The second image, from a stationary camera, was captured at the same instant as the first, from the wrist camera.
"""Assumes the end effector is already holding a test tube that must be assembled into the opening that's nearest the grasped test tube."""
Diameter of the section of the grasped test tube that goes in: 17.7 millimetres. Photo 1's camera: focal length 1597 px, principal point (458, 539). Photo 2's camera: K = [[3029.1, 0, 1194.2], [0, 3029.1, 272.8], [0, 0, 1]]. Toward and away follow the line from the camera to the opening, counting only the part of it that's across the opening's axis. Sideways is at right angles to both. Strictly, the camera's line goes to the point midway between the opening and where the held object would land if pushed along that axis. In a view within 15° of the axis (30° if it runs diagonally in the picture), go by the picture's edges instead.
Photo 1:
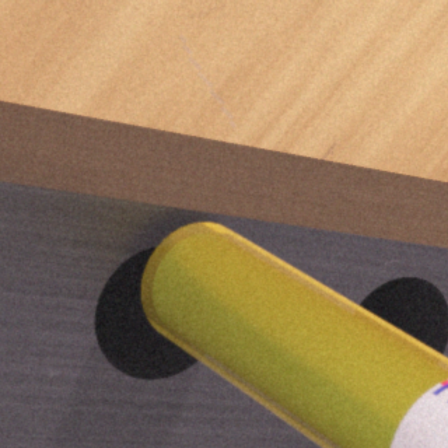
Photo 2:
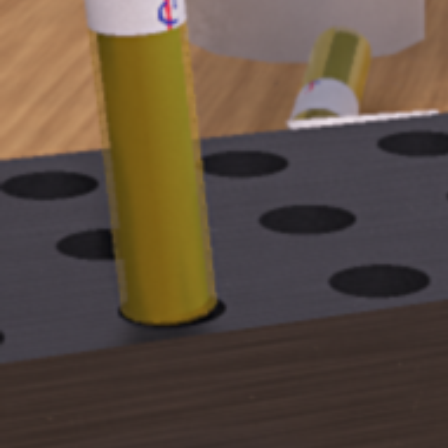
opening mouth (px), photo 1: (161, 313)
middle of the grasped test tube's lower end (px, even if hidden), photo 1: (192, 280)
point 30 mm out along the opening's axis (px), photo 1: (260, 393)
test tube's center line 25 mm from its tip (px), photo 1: (289, 342)
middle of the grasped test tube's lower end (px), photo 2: (169, 309)
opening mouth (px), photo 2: (172, 309)
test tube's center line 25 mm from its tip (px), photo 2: (156, 190)
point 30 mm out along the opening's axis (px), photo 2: (166, 165)
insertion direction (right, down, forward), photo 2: [-0.07, 0.94, 0.33]
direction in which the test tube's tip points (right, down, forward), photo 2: [-0.02, 0.93, 0.38]
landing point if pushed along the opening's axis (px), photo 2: (170, 321)
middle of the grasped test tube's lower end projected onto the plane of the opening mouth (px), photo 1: (185, 274)
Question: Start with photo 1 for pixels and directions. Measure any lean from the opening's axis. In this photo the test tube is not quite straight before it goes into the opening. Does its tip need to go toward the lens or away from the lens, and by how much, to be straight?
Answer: Away from the lens, 3°
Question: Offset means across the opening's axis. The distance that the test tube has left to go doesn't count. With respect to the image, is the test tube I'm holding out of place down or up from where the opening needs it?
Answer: up
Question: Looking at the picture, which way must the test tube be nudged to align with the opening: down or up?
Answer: Down
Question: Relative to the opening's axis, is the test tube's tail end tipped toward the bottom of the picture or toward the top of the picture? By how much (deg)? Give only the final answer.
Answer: 2° up
